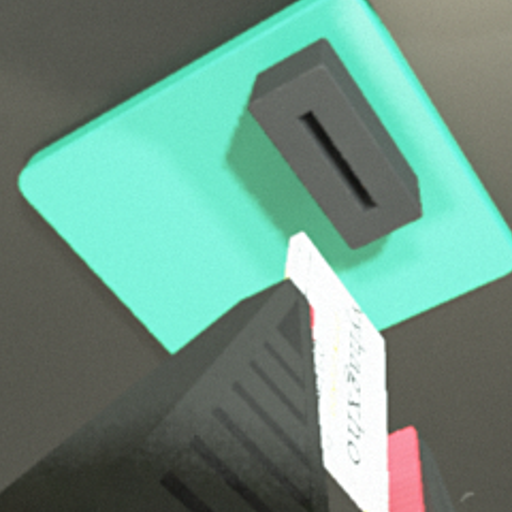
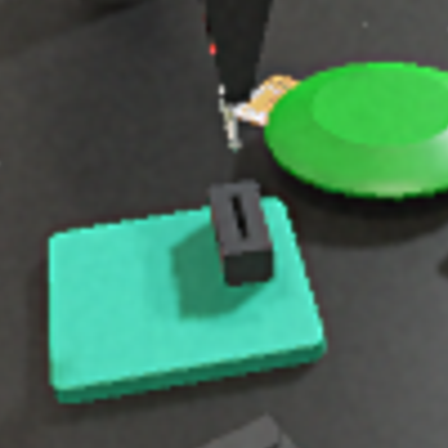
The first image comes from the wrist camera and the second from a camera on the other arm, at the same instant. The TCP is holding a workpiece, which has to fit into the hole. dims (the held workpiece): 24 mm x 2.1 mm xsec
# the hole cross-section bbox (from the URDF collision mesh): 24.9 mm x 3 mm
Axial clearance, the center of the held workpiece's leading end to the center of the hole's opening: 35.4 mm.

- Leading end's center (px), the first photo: (338, 290)
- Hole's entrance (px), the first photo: (338, 164)
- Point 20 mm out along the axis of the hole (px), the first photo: (337, 224)
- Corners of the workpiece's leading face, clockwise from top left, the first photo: (291, 237), (302, 231), (383, 340), (371, 345)
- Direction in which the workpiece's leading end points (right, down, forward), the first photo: [0.03, -0.45, 0.89]
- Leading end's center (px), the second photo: (230, 129)
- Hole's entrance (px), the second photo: (239, 215)
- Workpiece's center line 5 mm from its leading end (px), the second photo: (229, 116)
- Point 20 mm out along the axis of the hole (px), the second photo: (234, 167)
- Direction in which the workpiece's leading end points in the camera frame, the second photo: [-0.01, 0.75, 0.66]
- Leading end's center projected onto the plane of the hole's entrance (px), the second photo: (239, 218)
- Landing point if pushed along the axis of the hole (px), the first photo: (341, 171)
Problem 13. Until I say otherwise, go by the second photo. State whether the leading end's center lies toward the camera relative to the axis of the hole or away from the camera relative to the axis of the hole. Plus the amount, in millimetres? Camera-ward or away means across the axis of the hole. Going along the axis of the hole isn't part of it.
2 mm toward
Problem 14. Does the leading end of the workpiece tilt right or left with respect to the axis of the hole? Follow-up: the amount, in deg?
0°
